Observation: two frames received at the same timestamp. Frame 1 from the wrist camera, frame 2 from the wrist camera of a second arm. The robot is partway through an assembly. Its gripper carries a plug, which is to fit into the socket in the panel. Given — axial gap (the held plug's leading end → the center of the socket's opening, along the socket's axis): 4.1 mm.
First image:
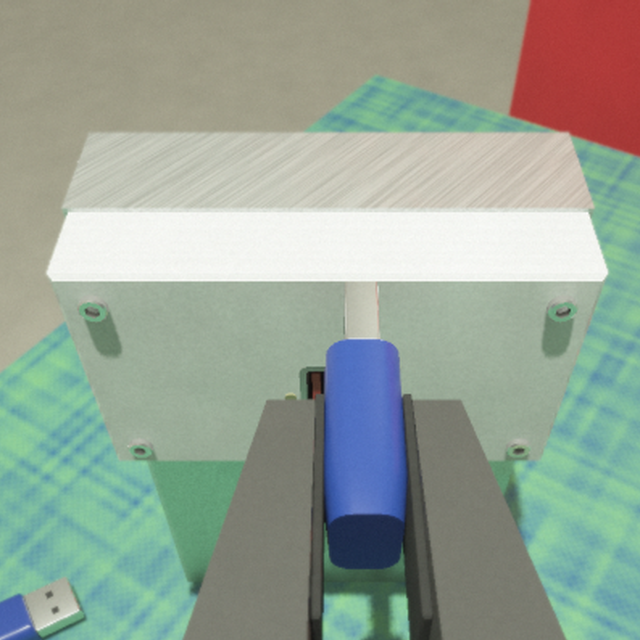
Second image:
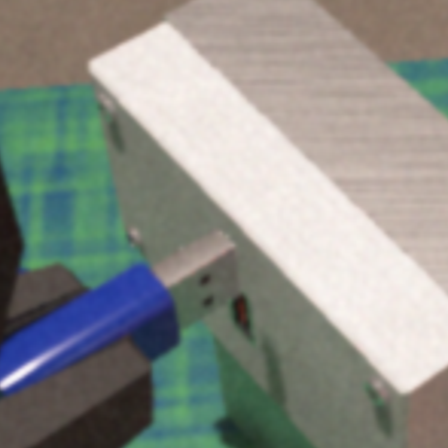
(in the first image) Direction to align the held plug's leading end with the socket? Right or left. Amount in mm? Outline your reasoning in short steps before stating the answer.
Leading end at (360, 313), socket at (321, 396)
Gap along the axis ≈ 4.1 mm
Pushed straight in, it lands at (359, 294)
Its miss has a component of 37.6 px right
Scale that way ≈ 6.33 px/mm
Offset = 37.6 / 6.33 = 5.9 mm
So: 5.9 mm left

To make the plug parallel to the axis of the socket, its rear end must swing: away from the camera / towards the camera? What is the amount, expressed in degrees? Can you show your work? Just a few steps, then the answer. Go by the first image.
Leading end at (360, 313)
30 mm back along its center line: (364, 484)
If it were straight, that would be at (364, 484)
The difference has a component of 0.1 px towards the camera
At about 4.82 px/mm, that's 0.1 / 4.82 = 0.0 mm
Its rear end leans asin(0.0 / 30) = 0° that way
So: 0°

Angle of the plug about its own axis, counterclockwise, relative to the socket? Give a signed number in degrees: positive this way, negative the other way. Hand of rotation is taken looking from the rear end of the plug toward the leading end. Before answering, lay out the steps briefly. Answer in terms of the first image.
Across its leading end, its midline runs from (344, 313) to (375, 313)
Matched to the socket, that would run from (344, 313) to (375, 313)
So it's rolled about 0°
So: 0

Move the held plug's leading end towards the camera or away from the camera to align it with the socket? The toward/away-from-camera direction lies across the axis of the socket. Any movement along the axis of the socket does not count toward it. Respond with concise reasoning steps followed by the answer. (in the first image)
The first image: leading end at (360, 313), socket at (321, 396)
The second image: leading end at (229, 261), socket at (240, 311)
Let g be the gap along the axis, d the offset away from the first image's camera, and s the offset to the right in the first image
s ≈ 5.9 mm
In the first image it looks -12.0 mm out along the axis: 0.75 g + 0.67 d - 0.02 s = -12.0
In the second image it looks -2.6 mm out along the axis: 0.96 g + 0.25 d - 0.16 s = -2.6
Solving: g = 4.1 mm, d = -22.3 mm
So: Away
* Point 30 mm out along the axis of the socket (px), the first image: (319, 550)
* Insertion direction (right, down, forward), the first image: [0.00, -0.80, 0.60]
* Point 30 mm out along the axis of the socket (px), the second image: (81, 411)
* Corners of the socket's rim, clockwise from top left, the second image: (228, 278), (246, 298), (252, 342), (234, 323)
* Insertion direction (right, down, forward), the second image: [0.77, -0.50, 0.41]
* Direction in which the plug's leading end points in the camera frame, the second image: [0.77, -0.49, 0.41]
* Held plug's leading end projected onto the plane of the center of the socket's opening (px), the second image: (252, 247)

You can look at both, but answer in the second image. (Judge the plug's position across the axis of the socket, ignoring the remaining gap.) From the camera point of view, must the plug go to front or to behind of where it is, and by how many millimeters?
To behind, 22.1 mm

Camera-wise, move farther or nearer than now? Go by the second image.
Farther
